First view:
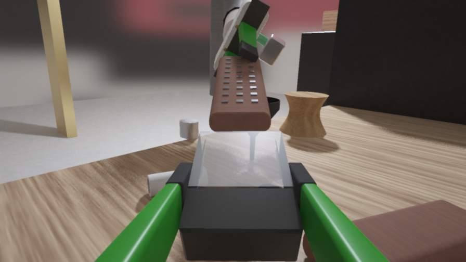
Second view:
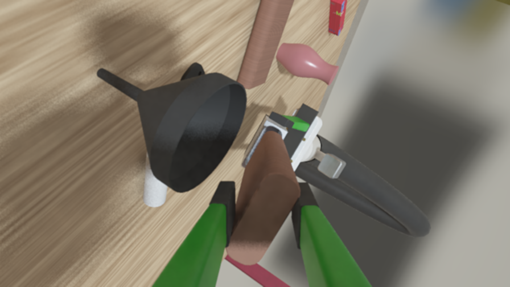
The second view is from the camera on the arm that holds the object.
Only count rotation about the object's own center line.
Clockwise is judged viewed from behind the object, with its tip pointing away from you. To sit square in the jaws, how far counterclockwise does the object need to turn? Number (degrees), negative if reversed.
+29
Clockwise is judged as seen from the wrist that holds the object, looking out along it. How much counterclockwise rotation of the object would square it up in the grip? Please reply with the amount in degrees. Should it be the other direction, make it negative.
+29
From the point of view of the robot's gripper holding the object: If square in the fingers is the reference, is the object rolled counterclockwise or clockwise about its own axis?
Clockwise
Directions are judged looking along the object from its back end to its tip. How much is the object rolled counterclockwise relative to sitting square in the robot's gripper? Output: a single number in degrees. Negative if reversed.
-29
